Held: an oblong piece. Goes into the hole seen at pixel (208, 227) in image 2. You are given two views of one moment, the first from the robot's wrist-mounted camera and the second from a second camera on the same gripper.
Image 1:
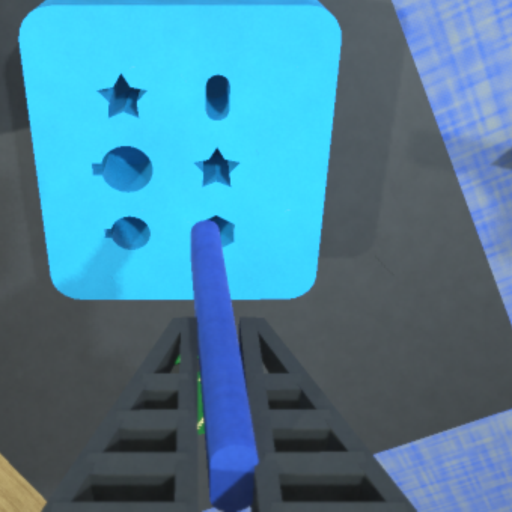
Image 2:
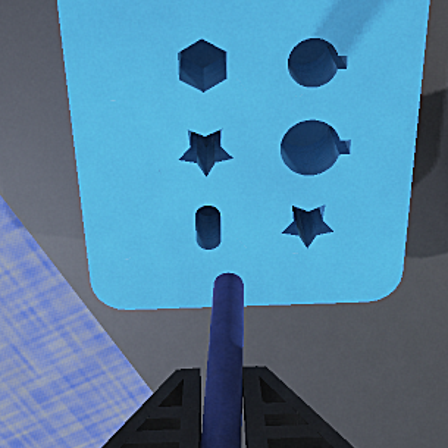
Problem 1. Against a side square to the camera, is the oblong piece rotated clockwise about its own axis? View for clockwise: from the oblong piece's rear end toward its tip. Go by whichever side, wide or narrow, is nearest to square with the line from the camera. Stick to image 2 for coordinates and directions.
No

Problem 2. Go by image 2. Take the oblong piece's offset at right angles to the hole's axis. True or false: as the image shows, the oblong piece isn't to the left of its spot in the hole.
True

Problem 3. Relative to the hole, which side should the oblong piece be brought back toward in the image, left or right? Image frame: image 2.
Left

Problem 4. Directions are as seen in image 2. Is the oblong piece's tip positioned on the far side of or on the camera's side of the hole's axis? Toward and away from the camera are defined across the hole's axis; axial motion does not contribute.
Camera's side

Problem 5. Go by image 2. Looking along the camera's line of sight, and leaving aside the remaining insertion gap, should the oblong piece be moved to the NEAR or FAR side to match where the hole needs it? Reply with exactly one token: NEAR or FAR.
FAR

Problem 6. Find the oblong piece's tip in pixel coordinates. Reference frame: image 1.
(204, 246)

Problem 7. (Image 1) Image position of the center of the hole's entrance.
(217, 98)

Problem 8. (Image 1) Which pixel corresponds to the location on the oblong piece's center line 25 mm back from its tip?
(214, 320)

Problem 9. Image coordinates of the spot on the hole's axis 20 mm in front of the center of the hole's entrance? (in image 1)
(220, 122)

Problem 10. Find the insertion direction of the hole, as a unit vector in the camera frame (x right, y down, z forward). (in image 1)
[0.00, -0.42, 0.91]

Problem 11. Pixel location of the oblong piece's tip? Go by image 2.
(228, 299)

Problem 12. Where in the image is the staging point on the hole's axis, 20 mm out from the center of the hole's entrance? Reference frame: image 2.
(208, 263)

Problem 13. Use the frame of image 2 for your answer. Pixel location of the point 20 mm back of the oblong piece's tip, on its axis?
(226, 357)

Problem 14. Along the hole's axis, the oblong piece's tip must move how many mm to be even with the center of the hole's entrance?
59 mm

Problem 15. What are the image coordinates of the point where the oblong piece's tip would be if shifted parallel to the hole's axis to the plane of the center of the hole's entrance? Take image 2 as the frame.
(223, 182)

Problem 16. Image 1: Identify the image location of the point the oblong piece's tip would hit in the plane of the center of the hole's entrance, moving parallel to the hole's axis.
(202, 142)
